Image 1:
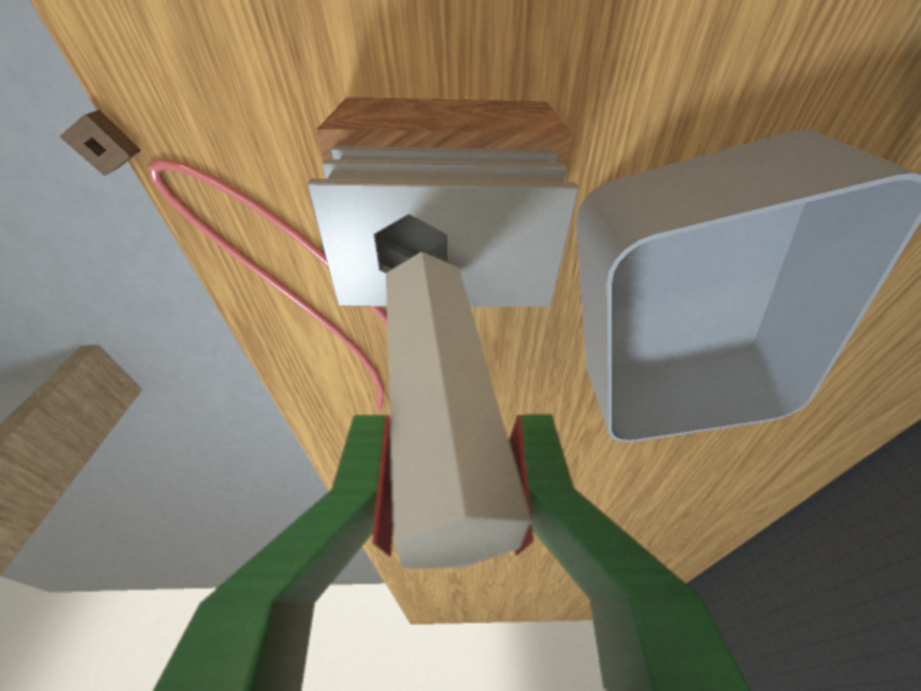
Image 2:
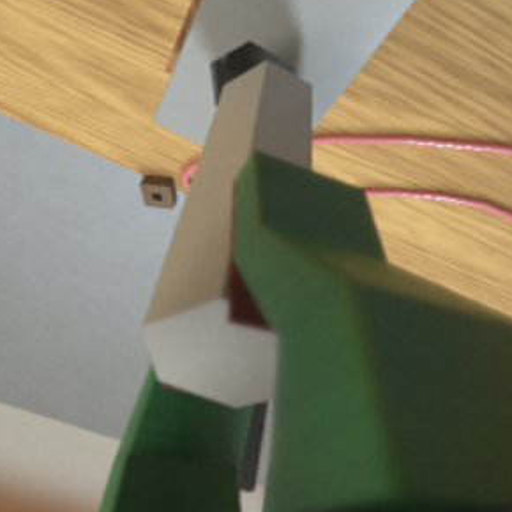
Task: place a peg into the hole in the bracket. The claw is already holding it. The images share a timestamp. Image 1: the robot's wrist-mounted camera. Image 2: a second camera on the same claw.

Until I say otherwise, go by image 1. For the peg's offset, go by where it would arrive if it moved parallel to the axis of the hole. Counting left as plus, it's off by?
-6 mm
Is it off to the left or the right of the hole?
right
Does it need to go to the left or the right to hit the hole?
left
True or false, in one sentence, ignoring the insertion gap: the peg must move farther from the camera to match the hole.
False, it must not move farther from the camera.
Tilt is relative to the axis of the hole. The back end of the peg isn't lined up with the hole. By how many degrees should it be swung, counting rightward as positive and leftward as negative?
-8°
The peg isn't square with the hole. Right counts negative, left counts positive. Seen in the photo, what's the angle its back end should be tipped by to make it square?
8°
